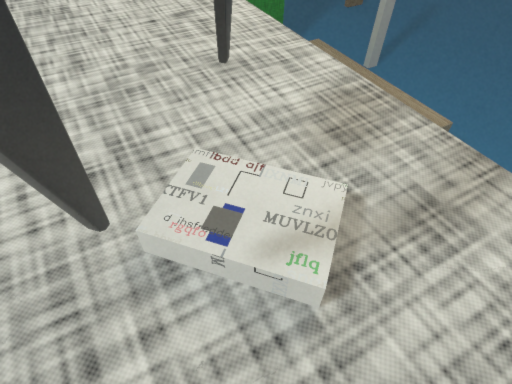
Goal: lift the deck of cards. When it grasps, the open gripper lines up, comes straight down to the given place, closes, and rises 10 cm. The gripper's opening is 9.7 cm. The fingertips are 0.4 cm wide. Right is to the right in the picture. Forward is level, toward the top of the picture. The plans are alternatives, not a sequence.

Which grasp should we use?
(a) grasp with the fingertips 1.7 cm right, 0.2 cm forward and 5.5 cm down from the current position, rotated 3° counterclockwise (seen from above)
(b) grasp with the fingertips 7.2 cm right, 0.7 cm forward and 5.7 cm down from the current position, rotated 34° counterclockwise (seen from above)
(a)

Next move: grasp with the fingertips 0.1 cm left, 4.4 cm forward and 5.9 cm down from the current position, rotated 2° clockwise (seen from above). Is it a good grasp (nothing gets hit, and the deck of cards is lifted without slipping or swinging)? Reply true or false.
false

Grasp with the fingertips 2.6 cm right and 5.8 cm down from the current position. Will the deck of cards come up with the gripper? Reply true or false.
true

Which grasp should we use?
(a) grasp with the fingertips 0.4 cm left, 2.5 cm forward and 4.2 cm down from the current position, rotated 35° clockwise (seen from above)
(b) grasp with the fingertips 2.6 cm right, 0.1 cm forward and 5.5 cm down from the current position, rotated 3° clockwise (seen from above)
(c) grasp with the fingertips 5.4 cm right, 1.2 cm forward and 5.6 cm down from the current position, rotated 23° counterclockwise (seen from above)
(b)

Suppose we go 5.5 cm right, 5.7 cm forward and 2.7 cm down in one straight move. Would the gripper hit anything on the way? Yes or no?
No

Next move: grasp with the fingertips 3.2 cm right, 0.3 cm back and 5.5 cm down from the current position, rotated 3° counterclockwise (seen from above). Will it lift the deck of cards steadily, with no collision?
Yes.
